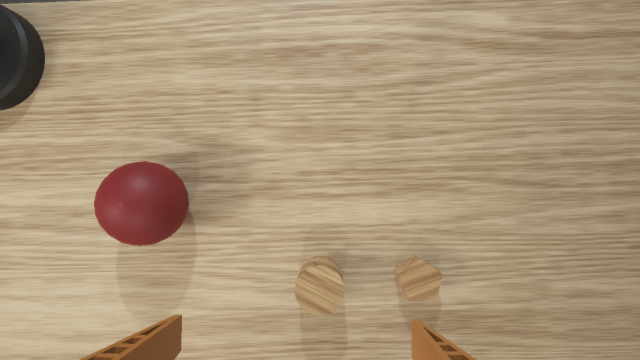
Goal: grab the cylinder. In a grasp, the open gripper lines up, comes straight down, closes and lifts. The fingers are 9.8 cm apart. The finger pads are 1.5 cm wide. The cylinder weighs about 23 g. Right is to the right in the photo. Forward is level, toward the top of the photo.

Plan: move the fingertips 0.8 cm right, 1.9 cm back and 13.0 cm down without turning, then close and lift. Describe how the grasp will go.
It's held firmly, and lifts cleanly.

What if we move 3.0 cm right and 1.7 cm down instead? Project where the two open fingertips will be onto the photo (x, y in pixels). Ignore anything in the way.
(260, 317) and (467, 322)

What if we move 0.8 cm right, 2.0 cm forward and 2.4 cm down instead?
(217, 271) and (415, 275)

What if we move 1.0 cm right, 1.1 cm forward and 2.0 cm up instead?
(185, 326) and (452, 332)
